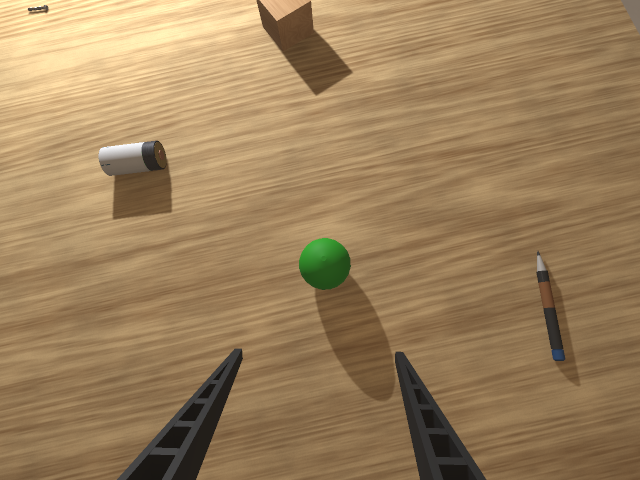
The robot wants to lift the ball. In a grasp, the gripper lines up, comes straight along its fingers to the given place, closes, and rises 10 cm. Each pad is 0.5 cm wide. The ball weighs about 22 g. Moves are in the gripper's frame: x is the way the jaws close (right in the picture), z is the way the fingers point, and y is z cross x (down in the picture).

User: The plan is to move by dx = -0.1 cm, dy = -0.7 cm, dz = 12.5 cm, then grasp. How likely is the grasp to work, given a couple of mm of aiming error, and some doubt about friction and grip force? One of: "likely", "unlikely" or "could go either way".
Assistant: could go either way

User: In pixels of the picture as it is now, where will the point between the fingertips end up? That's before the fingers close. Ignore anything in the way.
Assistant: (325, 258)

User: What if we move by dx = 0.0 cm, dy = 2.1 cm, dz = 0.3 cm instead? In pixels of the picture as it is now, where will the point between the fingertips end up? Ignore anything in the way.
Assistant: (318, 390)

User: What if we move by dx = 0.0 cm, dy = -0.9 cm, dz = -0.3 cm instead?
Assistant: (318, 341)

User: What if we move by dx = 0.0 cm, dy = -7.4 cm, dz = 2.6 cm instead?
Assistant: (319, 189)

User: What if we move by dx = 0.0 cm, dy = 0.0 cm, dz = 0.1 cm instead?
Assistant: (318, 354)

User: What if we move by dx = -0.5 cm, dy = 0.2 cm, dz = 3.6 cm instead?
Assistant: (311, 322)

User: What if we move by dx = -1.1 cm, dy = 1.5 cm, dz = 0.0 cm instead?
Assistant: (294, 382)

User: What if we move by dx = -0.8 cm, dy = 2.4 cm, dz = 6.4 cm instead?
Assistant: (311, 332)

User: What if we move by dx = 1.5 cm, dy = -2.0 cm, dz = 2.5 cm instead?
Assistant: (349, 294)
